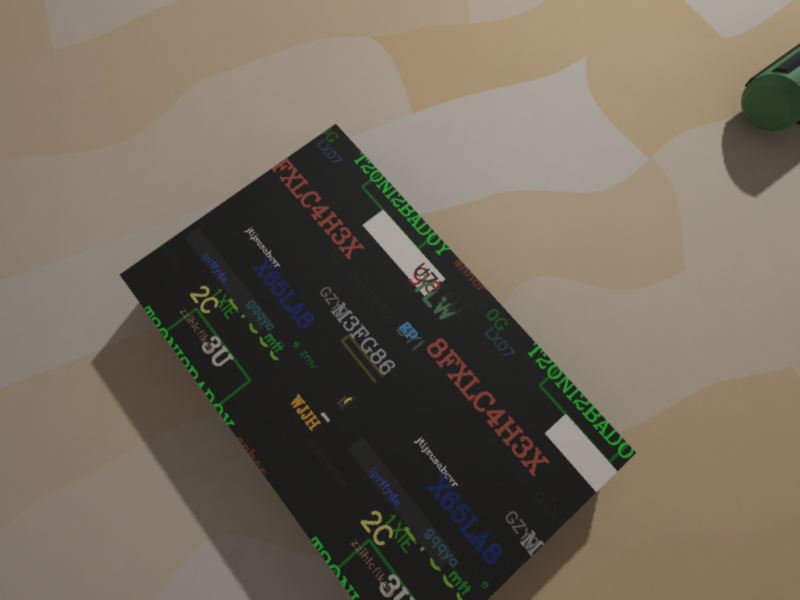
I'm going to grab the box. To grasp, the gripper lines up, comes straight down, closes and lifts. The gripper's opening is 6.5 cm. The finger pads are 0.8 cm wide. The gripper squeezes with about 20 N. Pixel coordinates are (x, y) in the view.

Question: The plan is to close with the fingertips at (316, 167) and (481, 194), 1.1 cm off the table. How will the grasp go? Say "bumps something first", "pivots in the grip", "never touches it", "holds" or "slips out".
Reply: bumps something first
